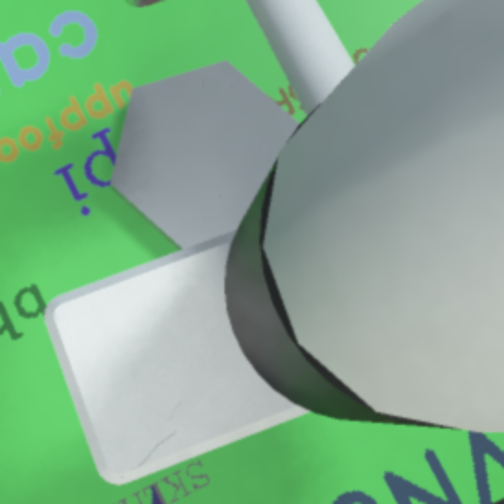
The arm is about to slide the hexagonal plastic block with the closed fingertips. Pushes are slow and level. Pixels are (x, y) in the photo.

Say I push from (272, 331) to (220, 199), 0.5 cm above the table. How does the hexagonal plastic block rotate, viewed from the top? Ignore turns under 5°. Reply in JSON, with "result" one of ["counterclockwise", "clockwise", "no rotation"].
{"result": "no rotation"}

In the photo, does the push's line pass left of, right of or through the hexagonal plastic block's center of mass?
Through it

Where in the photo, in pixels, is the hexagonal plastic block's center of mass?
(205, 157)

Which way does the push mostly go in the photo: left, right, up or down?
up
